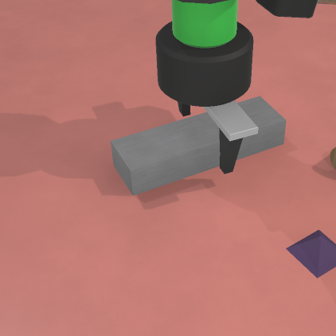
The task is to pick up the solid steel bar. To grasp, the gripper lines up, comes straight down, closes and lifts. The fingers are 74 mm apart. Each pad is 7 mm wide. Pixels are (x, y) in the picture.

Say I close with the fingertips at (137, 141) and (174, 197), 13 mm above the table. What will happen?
It swings in the fingers, since they grip too far from its center of mass.
